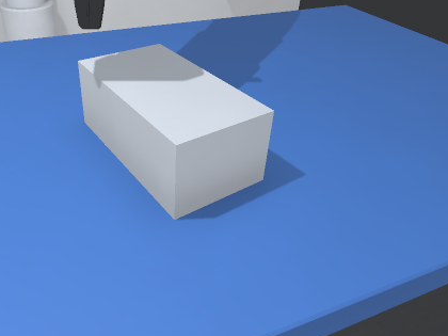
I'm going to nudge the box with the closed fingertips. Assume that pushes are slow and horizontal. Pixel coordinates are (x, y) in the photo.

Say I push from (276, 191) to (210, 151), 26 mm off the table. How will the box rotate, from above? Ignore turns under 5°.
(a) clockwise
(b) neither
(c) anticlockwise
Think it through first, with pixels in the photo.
In the photo, it goes mostly left.
The center of mass is at (165, 117). Projected to the push's height, it's at (165, 125).
The push's line passes through the center of mass.
Pushing left, through the center of mass, slides it with almost no turn.
Answer: b
